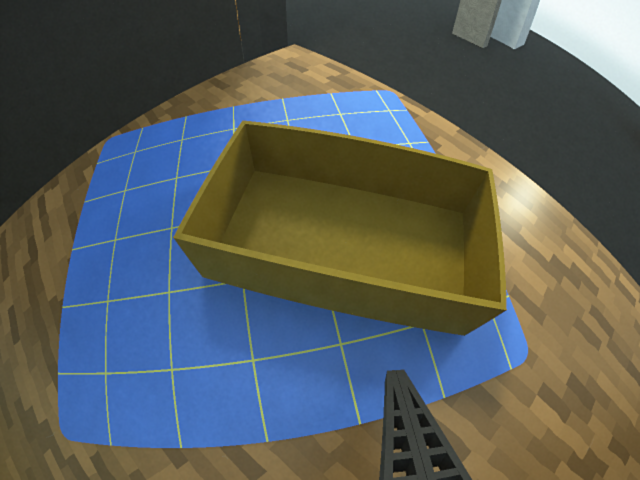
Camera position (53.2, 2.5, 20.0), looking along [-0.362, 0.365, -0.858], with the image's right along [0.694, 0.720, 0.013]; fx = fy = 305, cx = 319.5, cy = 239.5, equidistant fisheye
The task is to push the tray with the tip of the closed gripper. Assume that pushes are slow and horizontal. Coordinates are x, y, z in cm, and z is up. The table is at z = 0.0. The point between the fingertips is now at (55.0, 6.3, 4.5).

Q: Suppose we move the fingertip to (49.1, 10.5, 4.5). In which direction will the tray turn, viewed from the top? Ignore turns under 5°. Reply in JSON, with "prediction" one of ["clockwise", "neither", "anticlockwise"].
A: {"prediction": "neither"}
